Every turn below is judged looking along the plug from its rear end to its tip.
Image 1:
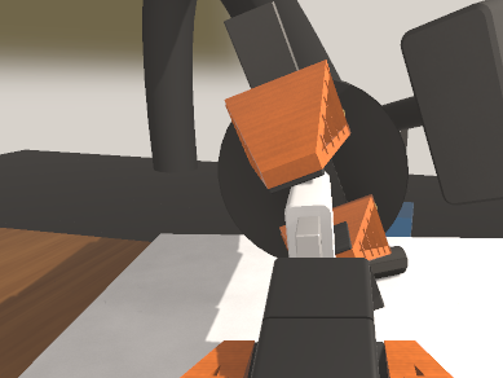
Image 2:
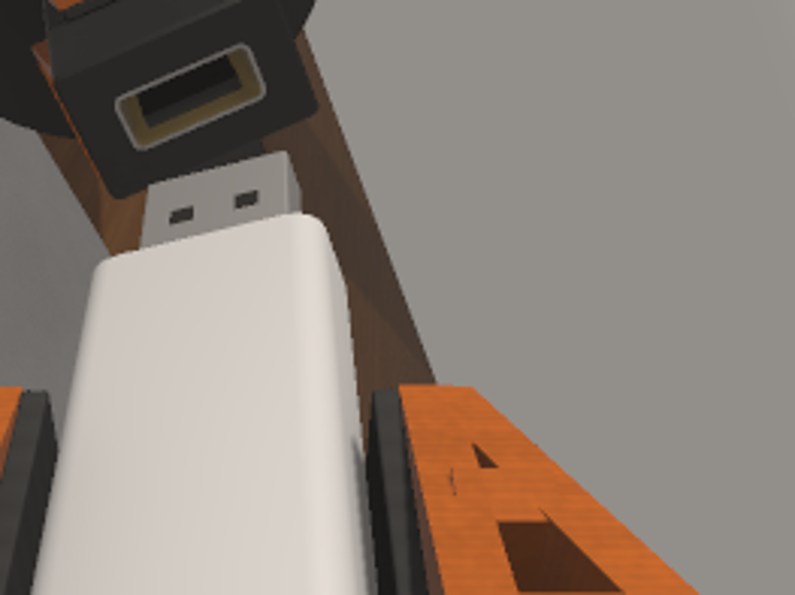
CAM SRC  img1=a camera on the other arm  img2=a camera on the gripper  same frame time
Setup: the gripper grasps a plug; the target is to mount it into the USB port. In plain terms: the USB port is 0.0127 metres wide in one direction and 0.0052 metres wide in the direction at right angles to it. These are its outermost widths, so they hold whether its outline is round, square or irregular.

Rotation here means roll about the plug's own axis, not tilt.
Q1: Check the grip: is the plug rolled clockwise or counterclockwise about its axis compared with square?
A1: Counterclockwise
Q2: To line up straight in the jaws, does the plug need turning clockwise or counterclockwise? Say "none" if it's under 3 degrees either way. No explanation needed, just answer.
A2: Clockwise
